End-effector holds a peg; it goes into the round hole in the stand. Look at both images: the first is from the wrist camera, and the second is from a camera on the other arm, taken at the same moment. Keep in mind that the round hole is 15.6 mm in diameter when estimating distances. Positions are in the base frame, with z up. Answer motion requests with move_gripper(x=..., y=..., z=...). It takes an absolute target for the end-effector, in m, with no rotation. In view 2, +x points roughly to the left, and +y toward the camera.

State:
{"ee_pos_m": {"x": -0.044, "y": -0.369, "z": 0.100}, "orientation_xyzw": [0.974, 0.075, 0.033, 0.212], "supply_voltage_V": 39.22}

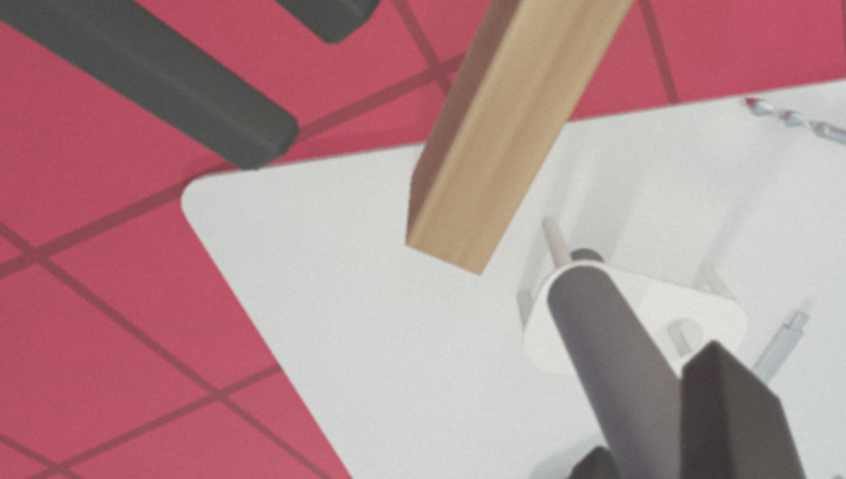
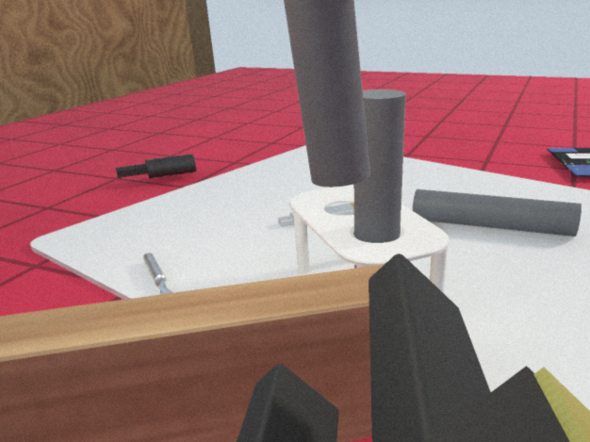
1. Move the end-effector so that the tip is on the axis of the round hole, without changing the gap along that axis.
move_gripper(x=-0.041, y=-0.420, z=0.100)
